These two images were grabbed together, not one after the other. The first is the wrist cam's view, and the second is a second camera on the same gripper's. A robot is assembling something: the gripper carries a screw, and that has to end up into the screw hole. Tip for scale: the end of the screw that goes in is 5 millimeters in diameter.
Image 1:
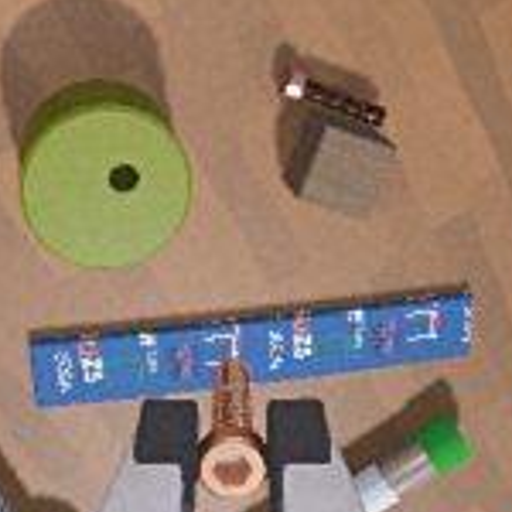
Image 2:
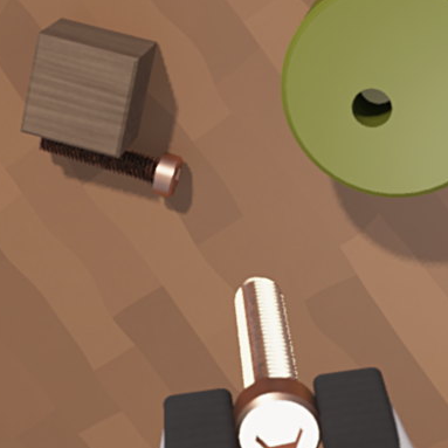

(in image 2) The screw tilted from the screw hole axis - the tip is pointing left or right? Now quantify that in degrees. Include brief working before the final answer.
Tip at (258, 297)
20 mm back along its center line: (273, 399)
If it were straight, that would be at (226, 379)
The difference has a component of 51.5 px right
At about 11.06 px/mm, that's 51.5 / 11.06 = 4.7 mm
Its rear end leans asin(4.7 / 20) = 14° that way, so its tip points left
So: left, 14°
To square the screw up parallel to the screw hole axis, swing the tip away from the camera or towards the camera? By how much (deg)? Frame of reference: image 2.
away, 1°
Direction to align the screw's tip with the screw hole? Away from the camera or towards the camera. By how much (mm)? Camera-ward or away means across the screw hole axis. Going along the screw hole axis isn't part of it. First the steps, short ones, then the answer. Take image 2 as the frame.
Image 2: tip at (258, 297), screw hole at (371, 108)
Image 1: tip at (232, 373), screw hole at (123, 178)
Let g be the gap along the axis, d the offset away from image 2's camera, and s the offset to the right in image 2
s ≈ -5.7 mm
In image 2 it looks 22.4 mm out along the axis: 0.26 g + 0.97 d + 0.05 s = 22.4
In image 1 it looks 28.4 mm out along the axis: 0.33 g - 0.72 d - 0.6 s = 28.4
Solving: g = 80.0 mm, d = 2.0 mm
So: towards, 2.0 mm
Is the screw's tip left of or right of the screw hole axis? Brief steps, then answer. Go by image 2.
Tip at (258, 297), screw hole at (371, 108)
Gap along the axis ≈ 79.7 mm
Pushed straight in, it lands at (333, 109)
Its miss has a component of 36.3 px left
Scale that way ≈ 6.36 px/mm
Offset = 36.3 / 6.36 = 5.7 mm
So: left
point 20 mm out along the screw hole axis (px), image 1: (134, 213)
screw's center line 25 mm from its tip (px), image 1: (232, 466)
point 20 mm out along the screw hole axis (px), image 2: (362, 142)
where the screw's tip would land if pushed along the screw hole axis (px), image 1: (153, 178)
